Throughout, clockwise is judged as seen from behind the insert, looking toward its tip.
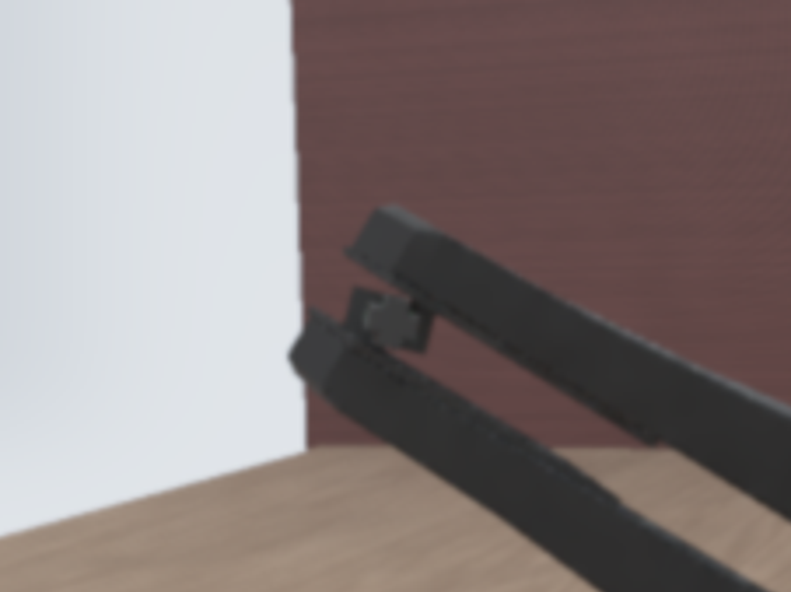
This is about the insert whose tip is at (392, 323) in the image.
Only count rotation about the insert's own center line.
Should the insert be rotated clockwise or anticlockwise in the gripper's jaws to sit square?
anticlockwise
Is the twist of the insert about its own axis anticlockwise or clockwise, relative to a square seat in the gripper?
clockwise
